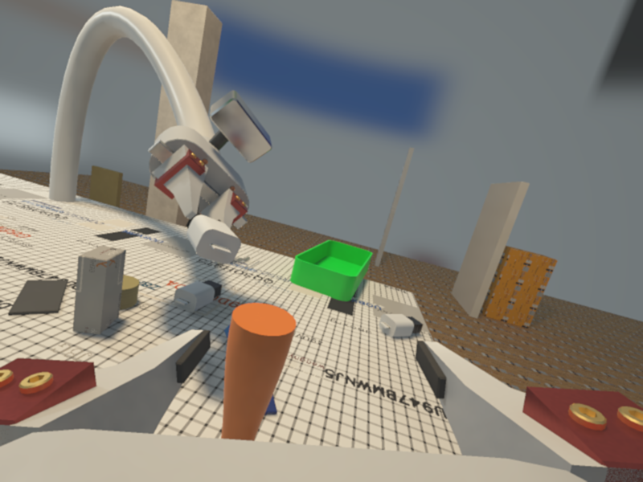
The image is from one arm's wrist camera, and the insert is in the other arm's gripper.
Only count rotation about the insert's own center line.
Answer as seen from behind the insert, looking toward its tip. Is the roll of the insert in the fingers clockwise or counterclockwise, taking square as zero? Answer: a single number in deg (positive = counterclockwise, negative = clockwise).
-18
